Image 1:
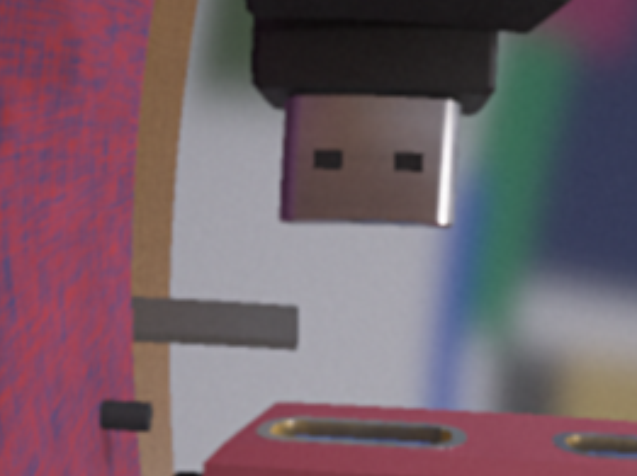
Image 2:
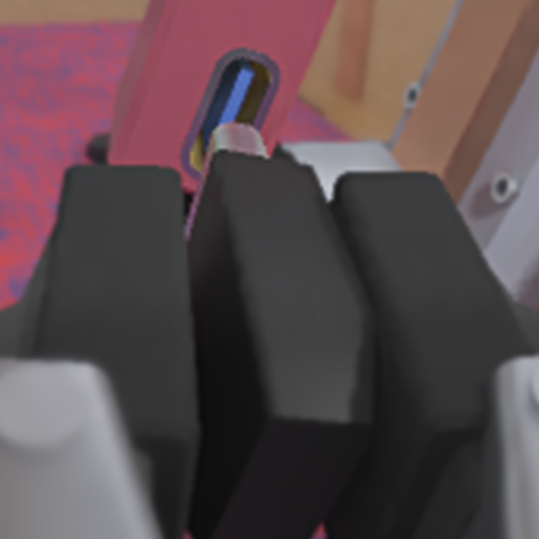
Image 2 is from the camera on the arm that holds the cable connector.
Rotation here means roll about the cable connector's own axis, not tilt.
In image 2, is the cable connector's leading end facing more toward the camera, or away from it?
Away

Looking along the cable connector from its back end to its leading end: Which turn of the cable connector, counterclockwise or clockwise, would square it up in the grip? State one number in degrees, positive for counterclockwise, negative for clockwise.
+10

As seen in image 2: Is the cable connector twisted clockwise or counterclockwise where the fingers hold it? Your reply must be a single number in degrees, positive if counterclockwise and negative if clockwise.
-10

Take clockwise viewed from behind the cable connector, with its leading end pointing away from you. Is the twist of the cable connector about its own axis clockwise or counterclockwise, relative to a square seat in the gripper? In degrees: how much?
Clockwise, 10 deg

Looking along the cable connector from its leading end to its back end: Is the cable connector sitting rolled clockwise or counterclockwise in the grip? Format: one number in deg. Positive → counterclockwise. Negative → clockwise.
+10
